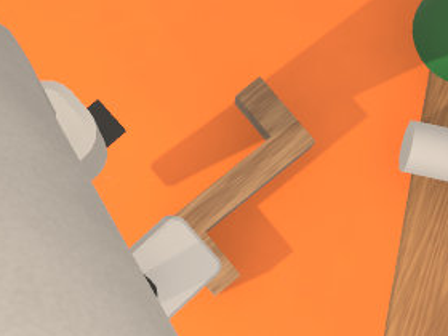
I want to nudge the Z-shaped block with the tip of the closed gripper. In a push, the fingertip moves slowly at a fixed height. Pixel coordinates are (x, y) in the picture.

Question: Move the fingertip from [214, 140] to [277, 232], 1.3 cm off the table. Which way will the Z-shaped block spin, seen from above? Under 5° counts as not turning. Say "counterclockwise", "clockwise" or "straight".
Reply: clockwise
